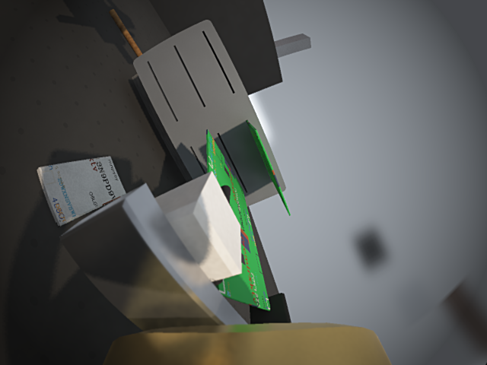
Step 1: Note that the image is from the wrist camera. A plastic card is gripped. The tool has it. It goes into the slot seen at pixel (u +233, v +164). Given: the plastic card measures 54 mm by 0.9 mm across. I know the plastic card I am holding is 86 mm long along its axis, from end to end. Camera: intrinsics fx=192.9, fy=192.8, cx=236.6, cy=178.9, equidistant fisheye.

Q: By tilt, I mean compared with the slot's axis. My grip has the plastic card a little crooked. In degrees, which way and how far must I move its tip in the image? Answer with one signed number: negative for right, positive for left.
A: -7°
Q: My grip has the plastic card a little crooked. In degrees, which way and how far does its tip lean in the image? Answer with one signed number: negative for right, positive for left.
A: 7°
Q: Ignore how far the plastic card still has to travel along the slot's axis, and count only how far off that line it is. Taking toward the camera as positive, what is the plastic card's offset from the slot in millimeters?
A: 9.5 mm
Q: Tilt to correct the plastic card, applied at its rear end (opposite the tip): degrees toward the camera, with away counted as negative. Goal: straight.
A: 19°
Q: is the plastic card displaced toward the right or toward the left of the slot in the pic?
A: toward the left
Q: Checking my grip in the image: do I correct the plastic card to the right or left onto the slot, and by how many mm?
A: Right, 4.6 mm
